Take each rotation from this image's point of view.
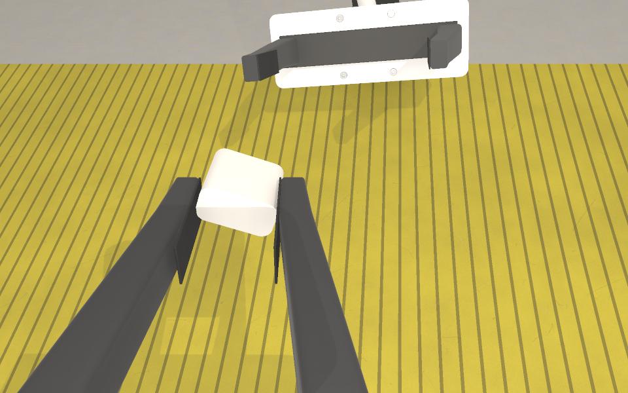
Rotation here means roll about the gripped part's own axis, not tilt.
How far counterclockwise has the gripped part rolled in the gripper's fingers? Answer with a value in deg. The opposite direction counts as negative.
-19
